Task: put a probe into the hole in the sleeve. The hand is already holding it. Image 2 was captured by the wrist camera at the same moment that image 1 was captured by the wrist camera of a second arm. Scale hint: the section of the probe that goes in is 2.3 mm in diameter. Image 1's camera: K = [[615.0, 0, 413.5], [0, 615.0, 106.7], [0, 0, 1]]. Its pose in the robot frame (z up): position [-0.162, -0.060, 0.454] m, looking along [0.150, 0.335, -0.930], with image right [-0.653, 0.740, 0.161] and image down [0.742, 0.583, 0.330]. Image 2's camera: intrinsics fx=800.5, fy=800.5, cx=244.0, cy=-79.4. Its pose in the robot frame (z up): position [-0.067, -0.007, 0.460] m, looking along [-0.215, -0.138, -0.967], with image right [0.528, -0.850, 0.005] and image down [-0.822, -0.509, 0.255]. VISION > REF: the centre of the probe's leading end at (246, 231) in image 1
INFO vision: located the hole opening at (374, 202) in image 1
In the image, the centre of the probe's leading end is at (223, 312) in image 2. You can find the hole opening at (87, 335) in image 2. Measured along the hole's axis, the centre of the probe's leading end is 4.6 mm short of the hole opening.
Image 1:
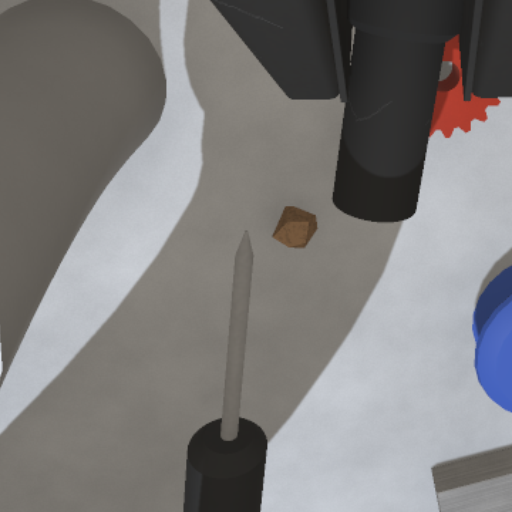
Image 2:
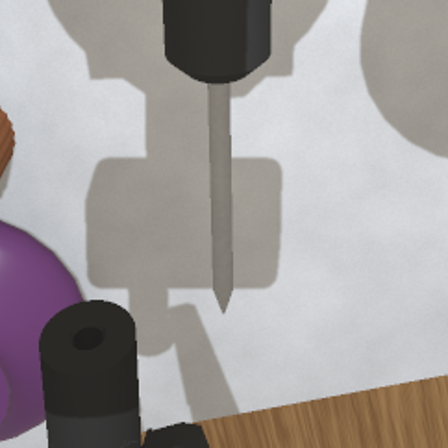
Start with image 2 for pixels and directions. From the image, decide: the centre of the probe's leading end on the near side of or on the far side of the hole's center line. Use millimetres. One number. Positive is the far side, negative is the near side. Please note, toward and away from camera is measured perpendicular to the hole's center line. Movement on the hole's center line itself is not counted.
-3.5

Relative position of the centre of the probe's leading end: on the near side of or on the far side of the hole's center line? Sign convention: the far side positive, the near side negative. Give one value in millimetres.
-3.5

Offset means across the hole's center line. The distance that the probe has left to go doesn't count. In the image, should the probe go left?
Yes

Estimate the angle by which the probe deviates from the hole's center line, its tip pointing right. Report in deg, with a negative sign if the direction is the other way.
1

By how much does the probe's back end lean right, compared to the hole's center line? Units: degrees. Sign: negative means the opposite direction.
-1
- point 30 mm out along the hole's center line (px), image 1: (345, 390)
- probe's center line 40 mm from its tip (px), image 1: (224, 483)
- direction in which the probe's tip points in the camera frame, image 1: [0.15, -0.96, -0.25]
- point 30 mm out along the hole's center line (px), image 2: (71, 110)
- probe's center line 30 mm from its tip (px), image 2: (218, 80)
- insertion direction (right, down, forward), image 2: [0.00, 0.95, 0.30]
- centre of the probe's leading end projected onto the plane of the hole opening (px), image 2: (223, 344)
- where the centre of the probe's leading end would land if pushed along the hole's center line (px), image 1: (249, 198)

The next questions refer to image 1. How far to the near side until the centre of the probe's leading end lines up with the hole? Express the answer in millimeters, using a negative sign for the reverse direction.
-2.5

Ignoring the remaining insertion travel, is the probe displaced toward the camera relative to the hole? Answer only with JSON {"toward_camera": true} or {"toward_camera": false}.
{"toward_camera": true}
